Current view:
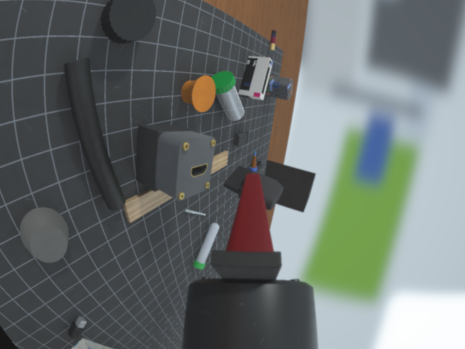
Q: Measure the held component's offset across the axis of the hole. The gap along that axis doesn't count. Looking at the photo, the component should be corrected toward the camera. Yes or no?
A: No
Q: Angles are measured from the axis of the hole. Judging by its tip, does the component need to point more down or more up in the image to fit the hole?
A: down
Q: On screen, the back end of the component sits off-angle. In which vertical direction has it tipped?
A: Down
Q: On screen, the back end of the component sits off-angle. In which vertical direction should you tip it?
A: Up
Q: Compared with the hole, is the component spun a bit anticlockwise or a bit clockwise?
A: anticlockwise
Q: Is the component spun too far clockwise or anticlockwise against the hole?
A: anticlockwise
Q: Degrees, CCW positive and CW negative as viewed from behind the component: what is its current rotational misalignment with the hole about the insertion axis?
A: 33°
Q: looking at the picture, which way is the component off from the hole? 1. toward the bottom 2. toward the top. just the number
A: 2
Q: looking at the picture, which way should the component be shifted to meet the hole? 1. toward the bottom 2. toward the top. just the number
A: 1
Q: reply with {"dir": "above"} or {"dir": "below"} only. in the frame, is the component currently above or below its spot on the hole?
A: {"dir": "above"}
